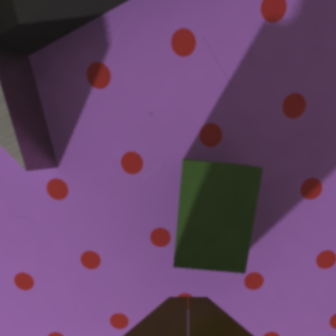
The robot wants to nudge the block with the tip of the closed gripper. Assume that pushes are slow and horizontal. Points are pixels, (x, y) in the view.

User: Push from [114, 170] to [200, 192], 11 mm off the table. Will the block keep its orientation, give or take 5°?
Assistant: No.
